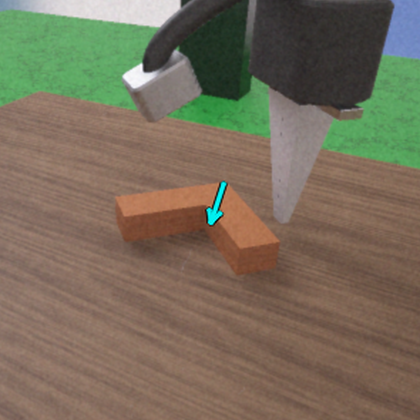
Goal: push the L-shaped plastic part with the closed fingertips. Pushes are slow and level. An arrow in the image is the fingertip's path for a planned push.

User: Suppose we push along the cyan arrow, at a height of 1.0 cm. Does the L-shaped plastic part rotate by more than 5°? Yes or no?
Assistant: Yes
